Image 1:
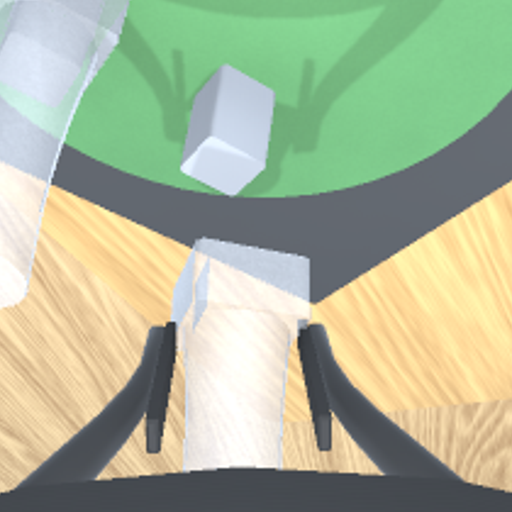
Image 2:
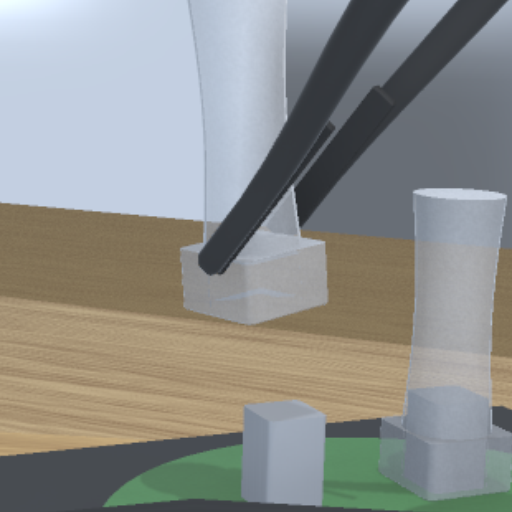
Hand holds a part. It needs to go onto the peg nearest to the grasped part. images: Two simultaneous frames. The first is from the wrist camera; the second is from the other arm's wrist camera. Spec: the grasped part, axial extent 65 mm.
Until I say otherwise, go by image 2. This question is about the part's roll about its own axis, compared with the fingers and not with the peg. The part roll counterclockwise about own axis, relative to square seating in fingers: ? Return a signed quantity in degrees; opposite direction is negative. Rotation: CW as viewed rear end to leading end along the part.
-17

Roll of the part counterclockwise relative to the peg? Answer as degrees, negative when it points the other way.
15

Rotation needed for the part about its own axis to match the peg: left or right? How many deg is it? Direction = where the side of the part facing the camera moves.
left, 15°

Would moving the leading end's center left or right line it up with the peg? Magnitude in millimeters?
right, 7 mm

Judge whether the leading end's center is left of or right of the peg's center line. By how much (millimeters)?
left, 7 mm

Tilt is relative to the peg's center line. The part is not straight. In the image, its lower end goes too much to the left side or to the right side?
right

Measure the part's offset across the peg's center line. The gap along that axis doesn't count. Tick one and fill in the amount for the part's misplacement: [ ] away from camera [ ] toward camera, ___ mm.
Toward camera, 3 mm

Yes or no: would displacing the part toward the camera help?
No

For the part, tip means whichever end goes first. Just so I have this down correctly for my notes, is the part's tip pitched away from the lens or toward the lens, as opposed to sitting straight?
Away

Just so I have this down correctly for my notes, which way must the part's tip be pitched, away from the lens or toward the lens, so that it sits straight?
Toward
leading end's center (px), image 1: (239, 275)
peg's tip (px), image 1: (222, 167)
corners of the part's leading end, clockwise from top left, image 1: (198, 235), (312, 257), (274, 309), (171, 291)
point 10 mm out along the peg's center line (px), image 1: (215, 206)
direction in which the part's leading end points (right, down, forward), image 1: [0.03, -0.89, 0.46]
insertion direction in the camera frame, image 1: [0.12, -0.86, 0.50]
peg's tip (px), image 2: (284, 410)
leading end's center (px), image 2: (256, 305)
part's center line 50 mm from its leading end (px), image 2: (241, 61)
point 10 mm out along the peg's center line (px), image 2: (286, 364)
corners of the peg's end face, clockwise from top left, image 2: (241, 404), (298, 399), (328, 416), (269, 422)
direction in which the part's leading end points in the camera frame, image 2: [0.07, 0.98, 0.21]
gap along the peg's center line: 23 mm
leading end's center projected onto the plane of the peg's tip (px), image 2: (252, 413)
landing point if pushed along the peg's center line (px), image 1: (252, 183)
